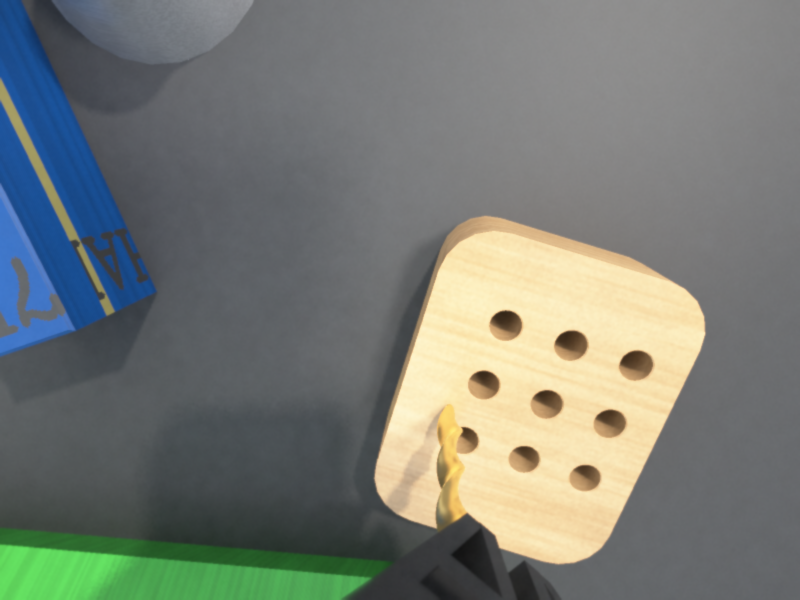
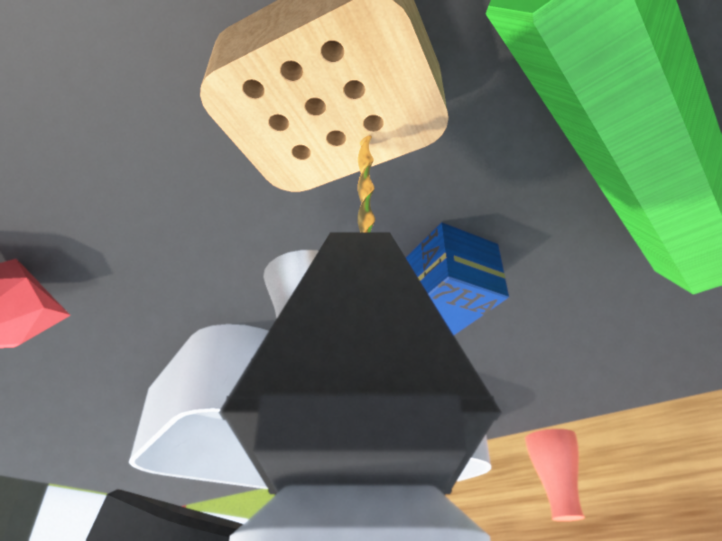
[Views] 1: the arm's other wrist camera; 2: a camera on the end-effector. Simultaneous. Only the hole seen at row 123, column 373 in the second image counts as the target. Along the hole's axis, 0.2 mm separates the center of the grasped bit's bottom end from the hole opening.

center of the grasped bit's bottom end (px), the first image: (449, 414)
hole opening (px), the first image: (463, 441)
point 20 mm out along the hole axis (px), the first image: (466, 514)
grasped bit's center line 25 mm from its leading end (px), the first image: (452, 508)
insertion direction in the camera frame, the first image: [0.09, -0.27, 0.96]
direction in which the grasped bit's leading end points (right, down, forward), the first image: [0.08, -0.28, 0.96]
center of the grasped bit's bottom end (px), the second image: (365, 140)
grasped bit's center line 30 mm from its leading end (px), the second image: (366, 221)
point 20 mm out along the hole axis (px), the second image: (374, 176)
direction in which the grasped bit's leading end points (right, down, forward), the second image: [0.00, -0.80, 0.60]
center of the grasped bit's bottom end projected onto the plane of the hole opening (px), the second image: (365, 139)
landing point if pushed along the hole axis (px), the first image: (449, 414)
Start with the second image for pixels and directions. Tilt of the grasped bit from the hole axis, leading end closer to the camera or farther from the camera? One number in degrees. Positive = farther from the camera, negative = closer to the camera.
+1
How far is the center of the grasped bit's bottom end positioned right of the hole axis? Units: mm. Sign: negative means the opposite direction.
-2.2
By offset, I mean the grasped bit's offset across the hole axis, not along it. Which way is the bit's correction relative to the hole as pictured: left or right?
Right
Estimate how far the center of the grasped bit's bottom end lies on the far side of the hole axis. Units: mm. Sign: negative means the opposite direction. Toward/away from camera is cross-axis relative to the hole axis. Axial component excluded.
+5.3
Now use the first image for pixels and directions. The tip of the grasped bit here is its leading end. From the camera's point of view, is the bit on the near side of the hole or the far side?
The near side.
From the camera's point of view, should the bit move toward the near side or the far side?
Toward the far side.
